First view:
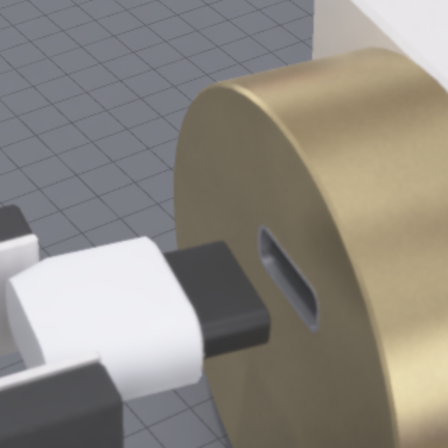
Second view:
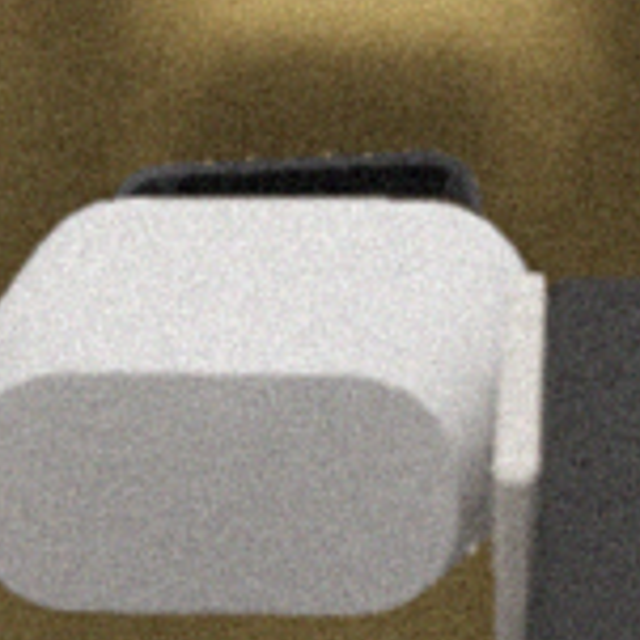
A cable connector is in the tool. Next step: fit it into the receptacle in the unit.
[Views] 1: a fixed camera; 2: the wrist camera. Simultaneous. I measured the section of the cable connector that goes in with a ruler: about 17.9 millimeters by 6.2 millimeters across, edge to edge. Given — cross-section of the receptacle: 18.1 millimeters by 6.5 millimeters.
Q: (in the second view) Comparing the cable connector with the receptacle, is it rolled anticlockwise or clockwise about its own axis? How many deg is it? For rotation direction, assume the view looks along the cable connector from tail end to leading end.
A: 3° clockwise

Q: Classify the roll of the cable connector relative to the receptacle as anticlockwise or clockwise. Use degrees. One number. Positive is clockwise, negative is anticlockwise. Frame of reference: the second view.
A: 3

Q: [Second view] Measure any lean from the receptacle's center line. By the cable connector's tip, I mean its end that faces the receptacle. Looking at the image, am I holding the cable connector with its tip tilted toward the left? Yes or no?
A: No

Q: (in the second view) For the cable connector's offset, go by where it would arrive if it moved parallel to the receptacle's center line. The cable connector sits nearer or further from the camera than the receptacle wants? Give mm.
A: Nearer, 1.4 mm.

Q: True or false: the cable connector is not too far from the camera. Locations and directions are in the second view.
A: True

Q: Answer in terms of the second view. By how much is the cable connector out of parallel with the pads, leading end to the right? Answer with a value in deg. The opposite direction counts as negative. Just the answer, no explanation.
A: 2

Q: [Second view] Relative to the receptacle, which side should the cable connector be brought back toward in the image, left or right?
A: Left

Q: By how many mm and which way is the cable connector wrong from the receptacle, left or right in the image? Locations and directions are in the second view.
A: 0.9 mm right

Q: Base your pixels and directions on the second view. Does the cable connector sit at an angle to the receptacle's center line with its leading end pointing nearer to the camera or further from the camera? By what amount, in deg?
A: 1° further

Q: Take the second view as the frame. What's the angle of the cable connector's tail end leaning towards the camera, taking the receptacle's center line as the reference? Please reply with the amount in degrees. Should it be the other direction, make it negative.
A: 1

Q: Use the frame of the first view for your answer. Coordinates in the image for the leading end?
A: (244, 290)

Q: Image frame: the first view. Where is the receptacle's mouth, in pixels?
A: (287, 277)

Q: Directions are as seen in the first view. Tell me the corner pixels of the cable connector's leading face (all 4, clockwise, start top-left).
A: (221, 233), (272, 315), (269, 349), (218, 266)

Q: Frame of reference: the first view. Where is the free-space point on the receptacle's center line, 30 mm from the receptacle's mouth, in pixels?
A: (89, 332)

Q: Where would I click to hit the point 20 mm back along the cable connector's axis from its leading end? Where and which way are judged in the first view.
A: (109, 322)

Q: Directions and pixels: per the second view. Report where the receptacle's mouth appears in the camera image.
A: (298, 227)

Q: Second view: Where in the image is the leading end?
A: (308, 253)

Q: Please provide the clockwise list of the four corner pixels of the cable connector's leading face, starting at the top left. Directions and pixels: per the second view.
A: (128, 192), (486, 195), (487, 315), (131, 311)

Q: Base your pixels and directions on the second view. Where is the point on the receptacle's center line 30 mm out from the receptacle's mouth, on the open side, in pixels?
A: (227, 451)

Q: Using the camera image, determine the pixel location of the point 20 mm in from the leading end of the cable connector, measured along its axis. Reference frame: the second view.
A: (252, 391)

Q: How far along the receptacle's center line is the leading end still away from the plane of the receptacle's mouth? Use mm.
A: 7.3 mm

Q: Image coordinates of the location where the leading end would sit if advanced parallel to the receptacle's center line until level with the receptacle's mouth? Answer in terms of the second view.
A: (321, 208)

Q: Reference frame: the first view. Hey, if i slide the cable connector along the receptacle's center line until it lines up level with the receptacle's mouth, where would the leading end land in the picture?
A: (292, 277)
